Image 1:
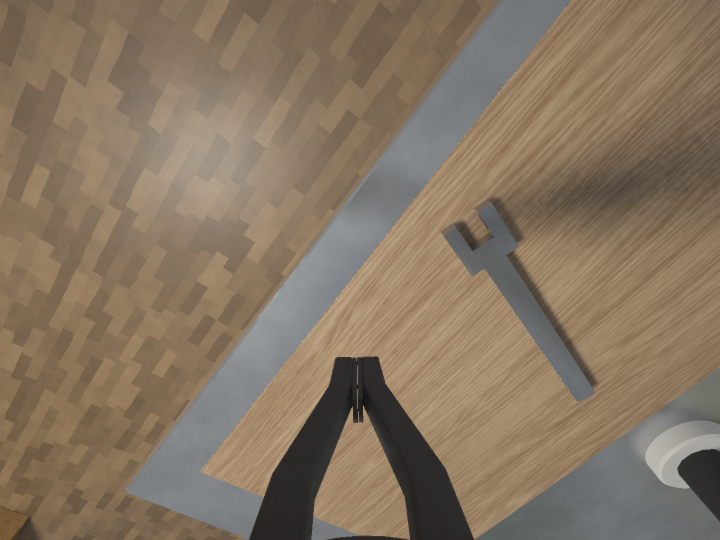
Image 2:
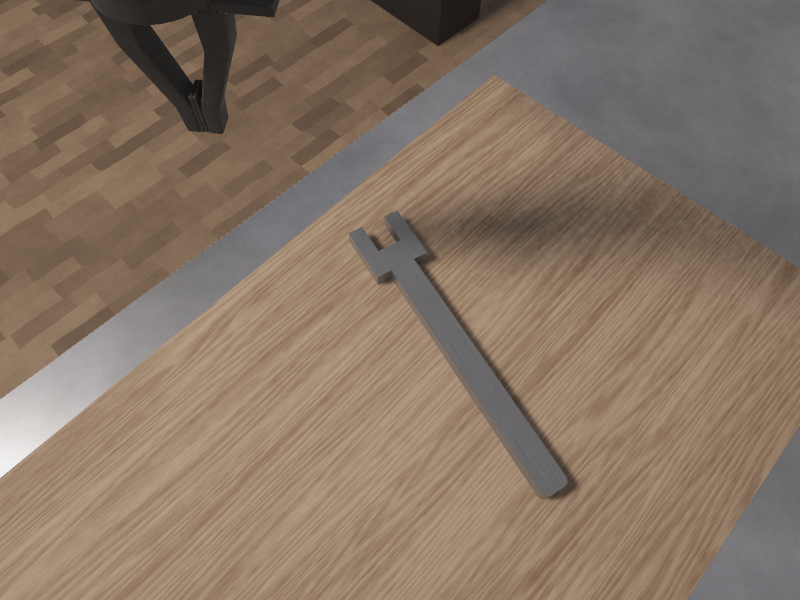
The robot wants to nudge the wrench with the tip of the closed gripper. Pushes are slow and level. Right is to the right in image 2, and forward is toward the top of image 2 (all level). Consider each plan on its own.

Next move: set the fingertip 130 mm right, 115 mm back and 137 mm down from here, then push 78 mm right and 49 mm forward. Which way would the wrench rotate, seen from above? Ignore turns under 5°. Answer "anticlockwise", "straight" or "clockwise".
anticlockwise

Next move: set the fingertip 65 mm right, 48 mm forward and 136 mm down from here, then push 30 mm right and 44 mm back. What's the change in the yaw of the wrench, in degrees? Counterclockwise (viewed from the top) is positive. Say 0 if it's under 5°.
0

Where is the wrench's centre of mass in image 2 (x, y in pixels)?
(446, 332)
